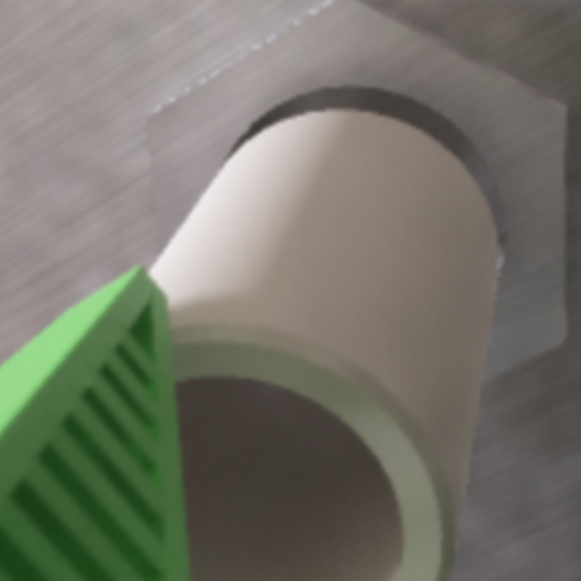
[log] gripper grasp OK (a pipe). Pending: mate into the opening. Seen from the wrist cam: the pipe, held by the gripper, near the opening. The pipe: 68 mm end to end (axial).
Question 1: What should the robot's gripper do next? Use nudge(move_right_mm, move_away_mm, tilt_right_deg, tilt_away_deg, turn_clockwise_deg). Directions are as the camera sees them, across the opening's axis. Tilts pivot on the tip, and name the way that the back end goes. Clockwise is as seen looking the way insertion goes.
nudge(-0.2, -0.3, 0, 0, 0)
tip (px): (346, 256)
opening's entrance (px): (355, 230)
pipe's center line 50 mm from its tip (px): (275, 433)
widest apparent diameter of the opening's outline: 297 px
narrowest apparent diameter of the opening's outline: 274 px
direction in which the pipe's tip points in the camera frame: [0.18, -0.39, 0.90]
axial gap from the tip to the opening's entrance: 8.8 mm
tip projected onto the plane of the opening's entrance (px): (356, 232)
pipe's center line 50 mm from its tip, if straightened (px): (274, 433)
